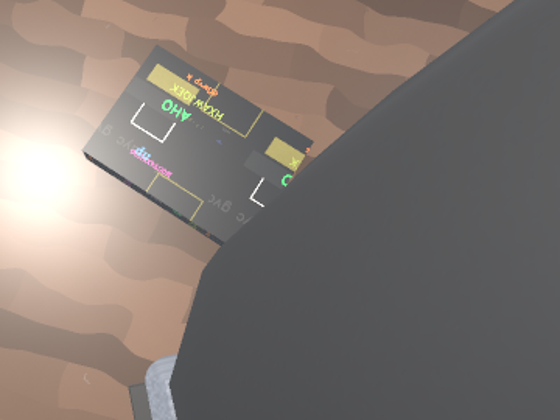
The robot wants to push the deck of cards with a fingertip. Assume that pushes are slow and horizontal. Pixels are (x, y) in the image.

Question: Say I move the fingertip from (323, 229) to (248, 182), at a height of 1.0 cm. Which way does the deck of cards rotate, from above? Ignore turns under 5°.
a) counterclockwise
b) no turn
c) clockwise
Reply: b
